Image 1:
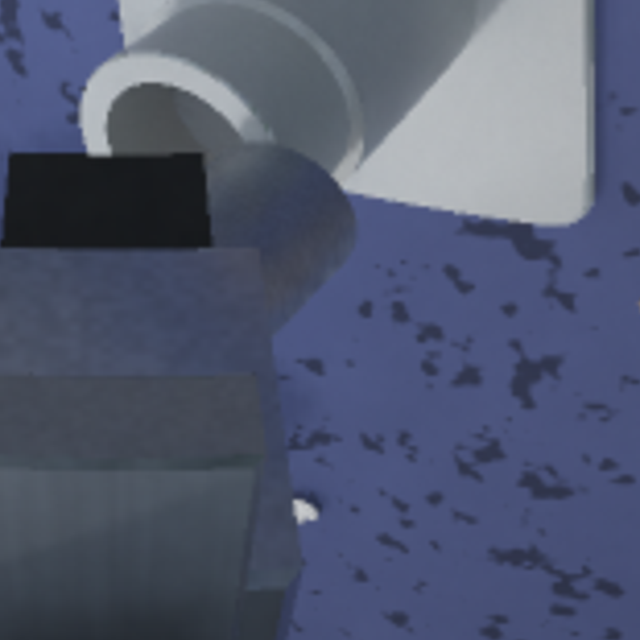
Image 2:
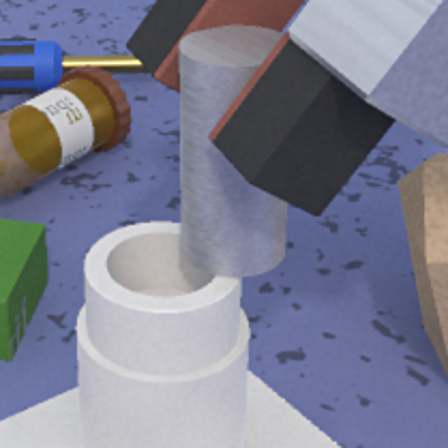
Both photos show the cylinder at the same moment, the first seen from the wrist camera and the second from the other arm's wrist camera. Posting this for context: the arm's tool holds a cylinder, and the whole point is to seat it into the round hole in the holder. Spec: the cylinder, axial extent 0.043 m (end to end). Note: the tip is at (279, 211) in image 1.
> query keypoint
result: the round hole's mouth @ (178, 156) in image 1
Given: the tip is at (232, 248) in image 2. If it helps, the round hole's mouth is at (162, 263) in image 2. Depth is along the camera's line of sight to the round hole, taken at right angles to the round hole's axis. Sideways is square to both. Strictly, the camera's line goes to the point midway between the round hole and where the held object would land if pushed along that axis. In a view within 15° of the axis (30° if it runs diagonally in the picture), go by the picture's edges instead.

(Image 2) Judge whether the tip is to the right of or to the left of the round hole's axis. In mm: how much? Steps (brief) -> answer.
Tip at (232, 248), round hole at (162, 263)
Gap along the axis ≈ 0.5 mm
Pushed straight in, it lands at (232, 250)
Its miss has a component of 70.3 px right
Scale that way ≈ 5.13 px/mm
Offset = 70.3 / 5.13 = 13.7 mm
Answer: 13.7 mm right

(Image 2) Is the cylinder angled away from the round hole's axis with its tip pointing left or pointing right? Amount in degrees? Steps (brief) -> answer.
Tip at (232, 248)
30 mm back along its center line: (234, 111)
If it were straight, that would be at (237, 113)
The difference has a component of 2.7 px left
At about 5.46 px/mm, that's 2.7 / 5.46 = 0.5 mm
Its tail end leans asin(0.5 / 30) = 1° that way, so its tip points right
Answer: 1 degree right

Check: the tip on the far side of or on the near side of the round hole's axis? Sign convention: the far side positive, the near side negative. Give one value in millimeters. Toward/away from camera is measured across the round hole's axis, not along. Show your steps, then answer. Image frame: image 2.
Image 2: tip at (232, 248), round hole at (162, 263)
Image 1: tip at (279, 211), round hole at (178, 156)
Let g be the gap along the axis, d the offset away from image 2's camera, and s the offset to the right in image 2
s ≈ 13.7 mm
In image 2 it looks 3.1 mm out along the axis: 0.82 g + 0.57 d - 0.02 s = 3.1
In image 1 it looks -3.9 mm out along the axis: 0.75 g - 0.66 d - 0.06 s = -3.9
Solving: g = 0.5 mm, d = 5.2 mm
Answer: 5.2

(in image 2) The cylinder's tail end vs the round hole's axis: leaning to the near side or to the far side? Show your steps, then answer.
Tip at (232, 248)
30 mm back along its center line: (234, 111)
If it were straight, that would be at (237, 113)
The difference has a component of 2.0 px to the far side
At about 2.45 px/mm, that's 2.0 / 2.45 = 0.8 mm
Its tail end leans asin(0.8 / 30) = 2° that way, so its tip points to the near side
Answer: Far side
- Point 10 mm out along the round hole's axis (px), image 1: (129, 195)
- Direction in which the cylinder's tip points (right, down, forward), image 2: [0.06, 0.91, 0.42]
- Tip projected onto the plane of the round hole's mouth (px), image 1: (281, 209)
